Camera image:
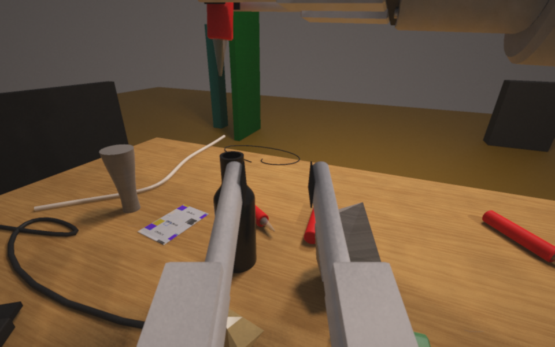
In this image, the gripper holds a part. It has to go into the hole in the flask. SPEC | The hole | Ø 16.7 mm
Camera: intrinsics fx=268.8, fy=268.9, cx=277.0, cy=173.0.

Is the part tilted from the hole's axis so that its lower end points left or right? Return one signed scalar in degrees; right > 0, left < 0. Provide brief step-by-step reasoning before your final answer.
Lower end at (220, 75)
30 mm back along its center line: (220, 30)
If it were straight, that would be at (217, 30)
The difference has a component of 3.1 px right
At about 1.46 px/mm, that's 3.1 / 1.46 = 2.1 mm
Its top leans asin(2.1 / 30) = 4° that way, so its lower end points left
So: -4
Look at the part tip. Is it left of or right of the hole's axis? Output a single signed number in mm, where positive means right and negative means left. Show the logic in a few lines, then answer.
Lower end at (220, 75), hole at (231, 155)
Gap along the axis ≈ 66.7 mm
Pushed straight in, it lands at (226, 159)
Its miss has a component of 5.7 px left
Scale that way ≈ 1.18 px/mm
Offset = 5.7 / 1.18 = 4.8 mm
So: -4.8
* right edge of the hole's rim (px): (241, 154)
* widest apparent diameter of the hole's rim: 19 px
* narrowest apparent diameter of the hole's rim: 7 px
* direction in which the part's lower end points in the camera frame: [-0.08, 0.92, 0.38]
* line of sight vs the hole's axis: 69 degrees
